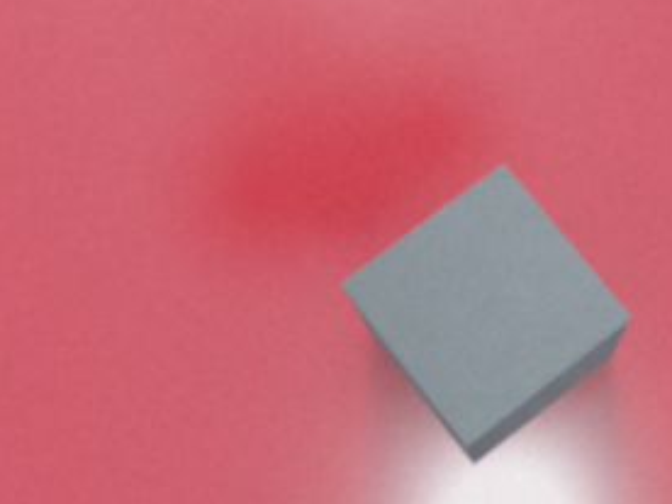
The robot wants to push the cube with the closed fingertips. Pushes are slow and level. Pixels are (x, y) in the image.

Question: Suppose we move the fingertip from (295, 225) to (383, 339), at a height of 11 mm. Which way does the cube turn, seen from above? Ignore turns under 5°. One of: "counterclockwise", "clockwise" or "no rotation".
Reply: counterclockwise
